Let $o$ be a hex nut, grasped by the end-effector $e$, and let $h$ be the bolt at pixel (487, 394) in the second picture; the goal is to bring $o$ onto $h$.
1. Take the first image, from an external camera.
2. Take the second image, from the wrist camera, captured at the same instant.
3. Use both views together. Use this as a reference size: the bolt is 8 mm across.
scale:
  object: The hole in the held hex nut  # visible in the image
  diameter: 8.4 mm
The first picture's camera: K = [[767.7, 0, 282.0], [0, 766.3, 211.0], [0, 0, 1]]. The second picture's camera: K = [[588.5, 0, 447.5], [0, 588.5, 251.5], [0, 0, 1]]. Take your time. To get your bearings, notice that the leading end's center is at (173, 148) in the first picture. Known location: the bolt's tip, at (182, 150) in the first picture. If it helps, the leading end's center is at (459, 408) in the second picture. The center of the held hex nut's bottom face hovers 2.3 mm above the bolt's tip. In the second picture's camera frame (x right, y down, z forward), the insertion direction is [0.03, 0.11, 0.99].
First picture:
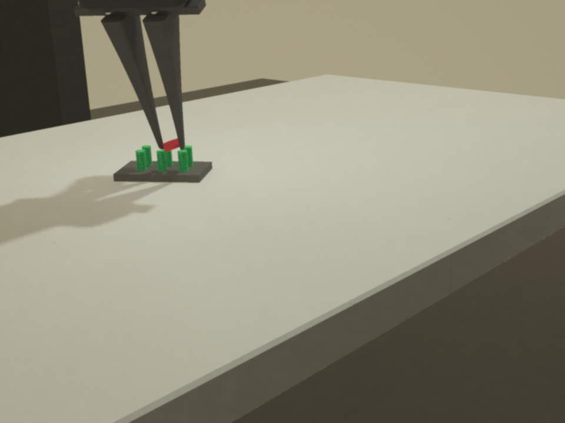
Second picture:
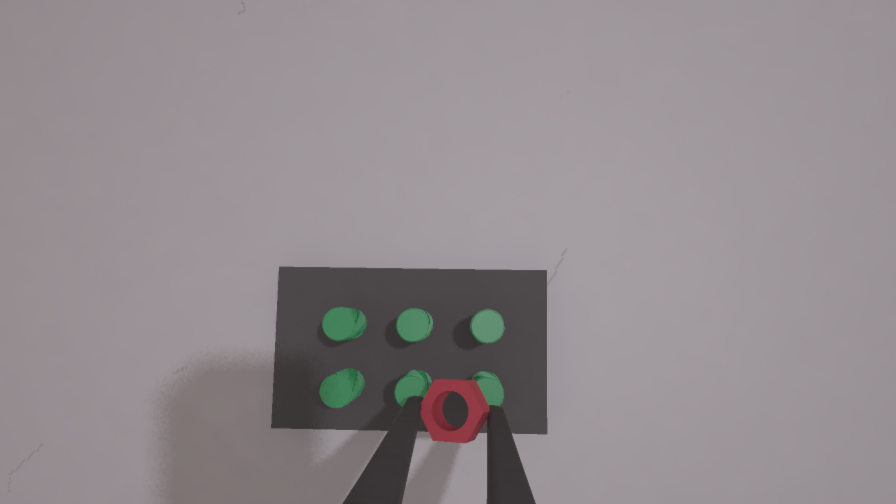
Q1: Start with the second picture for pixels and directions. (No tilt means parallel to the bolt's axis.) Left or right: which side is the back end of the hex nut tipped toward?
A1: Left
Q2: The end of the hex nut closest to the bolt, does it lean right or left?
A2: It leans right.
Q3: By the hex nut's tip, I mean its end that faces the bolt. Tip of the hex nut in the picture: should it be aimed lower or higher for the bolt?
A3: higher
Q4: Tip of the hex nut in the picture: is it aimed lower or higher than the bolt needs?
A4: lower
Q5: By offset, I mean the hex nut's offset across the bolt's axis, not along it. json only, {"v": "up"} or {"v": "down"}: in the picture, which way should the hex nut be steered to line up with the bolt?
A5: {"v": "up"}
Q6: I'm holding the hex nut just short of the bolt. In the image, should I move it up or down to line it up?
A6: up
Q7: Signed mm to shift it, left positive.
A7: -6 mm
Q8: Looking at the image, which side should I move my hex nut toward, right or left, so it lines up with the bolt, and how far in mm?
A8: Right, 6 mm
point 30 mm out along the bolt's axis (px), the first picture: (179, 113)
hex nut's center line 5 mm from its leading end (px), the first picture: (171, 143)
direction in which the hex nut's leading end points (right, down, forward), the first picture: [0.32, 0.93, 0.18]
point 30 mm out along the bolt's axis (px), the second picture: (493, 415)
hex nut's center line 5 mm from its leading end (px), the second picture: (452, 410)
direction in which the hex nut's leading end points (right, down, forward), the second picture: [0.33, 0.18, 0.92]
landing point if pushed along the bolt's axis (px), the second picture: (460, 407)
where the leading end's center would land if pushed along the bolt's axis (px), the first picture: (173, 151)
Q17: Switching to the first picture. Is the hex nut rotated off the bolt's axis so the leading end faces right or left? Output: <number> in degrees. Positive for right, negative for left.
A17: 15.8
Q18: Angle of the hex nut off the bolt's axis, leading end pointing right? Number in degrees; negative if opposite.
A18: 15.8
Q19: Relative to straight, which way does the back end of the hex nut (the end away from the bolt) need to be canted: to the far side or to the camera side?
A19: Camera side
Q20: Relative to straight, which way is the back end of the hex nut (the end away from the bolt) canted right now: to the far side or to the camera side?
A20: Far side
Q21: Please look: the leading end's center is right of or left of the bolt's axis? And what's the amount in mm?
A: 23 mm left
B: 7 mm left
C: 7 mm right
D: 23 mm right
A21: B
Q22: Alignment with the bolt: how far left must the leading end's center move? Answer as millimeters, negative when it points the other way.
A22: -7
